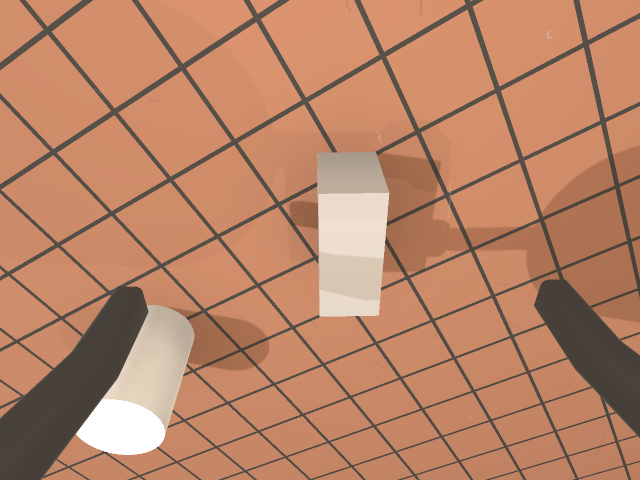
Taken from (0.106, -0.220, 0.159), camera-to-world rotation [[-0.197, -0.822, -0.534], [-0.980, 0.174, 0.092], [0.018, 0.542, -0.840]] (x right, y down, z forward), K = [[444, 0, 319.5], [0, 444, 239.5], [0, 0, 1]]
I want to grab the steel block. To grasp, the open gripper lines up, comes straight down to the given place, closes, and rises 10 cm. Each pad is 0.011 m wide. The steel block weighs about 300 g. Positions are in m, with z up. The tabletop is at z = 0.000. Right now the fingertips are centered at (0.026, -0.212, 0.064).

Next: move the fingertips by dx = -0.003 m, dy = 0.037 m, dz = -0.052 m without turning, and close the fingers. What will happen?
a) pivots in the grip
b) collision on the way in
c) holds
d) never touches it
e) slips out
c
